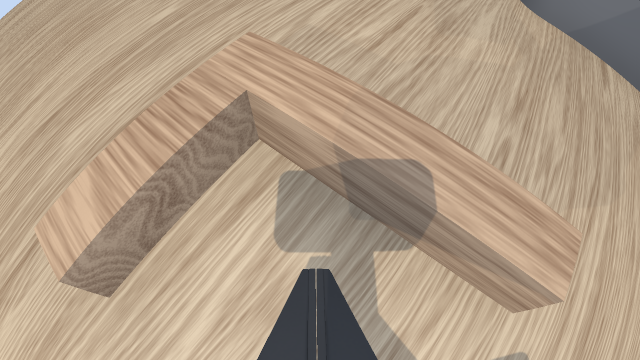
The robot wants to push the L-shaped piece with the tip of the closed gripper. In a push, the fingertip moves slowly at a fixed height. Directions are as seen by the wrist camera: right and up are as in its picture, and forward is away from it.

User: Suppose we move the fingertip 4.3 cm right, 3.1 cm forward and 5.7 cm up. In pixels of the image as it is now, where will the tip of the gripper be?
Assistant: [425, 102]

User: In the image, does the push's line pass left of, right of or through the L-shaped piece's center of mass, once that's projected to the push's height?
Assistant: Right of it

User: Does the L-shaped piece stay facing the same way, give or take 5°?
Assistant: No.

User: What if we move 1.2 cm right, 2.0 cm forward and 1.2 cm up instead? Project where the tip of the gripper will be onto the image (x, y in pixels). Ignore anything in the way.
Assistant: [353, 222]

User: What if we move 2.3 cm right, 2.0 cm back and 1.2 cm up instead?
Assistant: [420, 245]
